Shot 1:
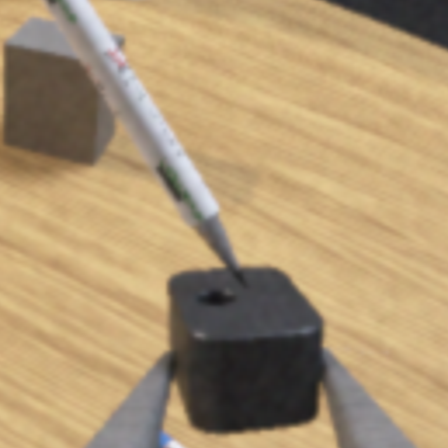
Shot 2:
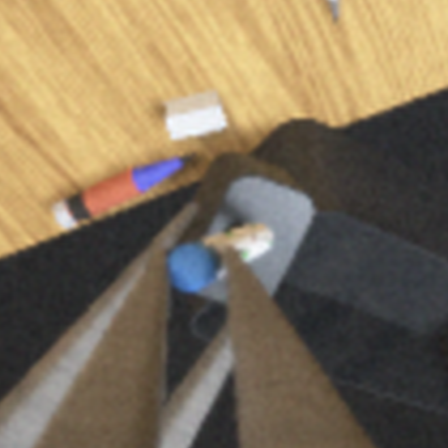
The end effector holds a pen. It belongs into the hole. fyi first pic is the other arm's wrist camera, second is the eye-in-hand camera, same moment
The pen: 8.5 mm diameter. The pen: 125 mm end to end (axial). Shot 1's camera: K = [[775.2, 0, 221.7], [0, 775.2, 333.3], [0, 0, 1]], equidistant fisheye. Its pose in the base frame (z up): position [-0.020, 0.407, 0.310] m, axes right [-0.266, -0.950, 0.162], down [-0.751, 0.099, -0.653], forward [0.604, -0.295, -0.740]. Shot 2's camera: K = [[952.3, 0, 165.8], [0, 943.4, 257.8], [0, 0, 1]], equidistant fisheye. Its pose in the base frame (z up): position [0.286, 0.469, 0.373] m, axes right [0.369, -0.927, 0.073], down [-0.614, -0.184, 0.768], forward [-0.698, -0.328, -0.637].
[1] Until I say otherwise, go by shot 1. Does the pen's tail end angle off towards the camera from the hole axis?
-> No

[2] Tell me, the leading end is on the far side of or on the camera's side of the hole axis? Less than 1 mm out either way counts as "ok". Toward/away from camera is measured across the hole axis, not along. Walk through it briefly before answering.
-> Shot 1: leading end at [246, 287], hole at [216, 297]
Shot 2: leading end at [265, 234], hole at [236, 237]
Let g be the gap along the axis, d the offset away from shot 1's camera, and s the offset to the right in shot 1
s ≈ 7.2 mm
In shot 1 it looks 2.3 mm out along the axis: 0.93 g + 0.36 d - 0.01 s = 2.3
In shot 2 it looks 7.8 mm across the axis (right is positive): 0.93 d + 0.36 s = 7.8
Solving: g = 0.4 mm, d = 5.6 mm
Answer: Far side

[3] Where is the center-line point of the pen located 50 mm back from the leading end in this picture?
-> [132, 106]

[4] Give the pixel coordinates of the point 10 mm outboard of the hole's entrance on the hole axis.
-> [215, 255]

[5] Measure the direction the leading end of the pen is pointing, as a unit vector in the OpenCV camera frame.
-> [0.52, 0.80, 0.30]

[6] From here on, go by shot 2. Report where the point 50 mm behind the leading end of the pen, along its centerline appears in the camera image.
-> [244, 244]

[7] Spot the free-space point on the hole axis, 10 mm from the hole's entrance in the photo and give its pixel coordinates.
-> [245, 250]

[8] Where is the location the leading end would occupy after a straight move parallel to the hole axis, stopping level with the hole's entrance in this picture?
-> [265, 234]

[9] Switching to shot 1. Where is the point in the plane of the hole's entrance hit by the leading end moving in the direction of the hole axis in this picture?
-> [246, 288]

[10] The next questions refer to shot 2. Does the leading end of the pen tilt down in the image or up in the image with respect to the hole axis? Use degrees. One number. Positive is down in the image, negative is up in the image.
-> 20

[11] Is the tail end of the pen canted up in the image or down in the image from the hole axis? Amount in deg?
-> Up, 20°

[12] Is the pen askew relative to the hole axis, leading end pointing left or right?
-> Right

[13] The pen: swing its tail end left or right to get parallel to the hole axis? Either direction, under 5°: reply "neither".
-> Right
